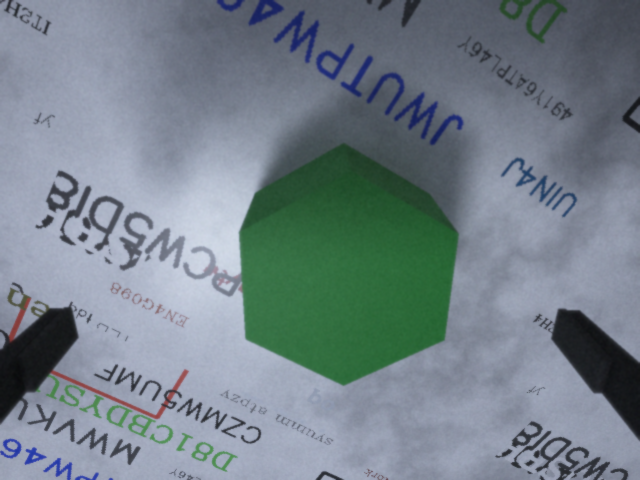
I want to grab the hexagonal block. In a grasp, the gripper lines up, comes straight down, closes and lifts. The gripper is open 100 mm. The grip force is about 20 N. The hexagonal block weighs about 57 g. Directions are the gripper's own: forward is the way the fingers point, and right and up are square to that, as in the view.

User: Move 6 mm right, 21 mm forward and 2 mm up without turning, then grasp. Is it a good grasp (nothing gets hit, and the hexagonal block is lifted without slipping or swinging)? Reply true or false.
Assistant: true

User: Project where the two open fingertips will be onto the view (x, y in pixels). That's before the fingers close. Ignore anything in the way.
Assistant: [137, 266] and [539, 268]

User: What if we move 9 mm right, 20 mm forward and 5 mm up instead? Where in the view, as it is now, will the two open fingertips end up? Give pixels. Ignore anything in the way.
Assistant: [149, 260] and [556, 261]

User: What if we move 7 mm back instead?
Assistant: [60, 340] and [568, 341]
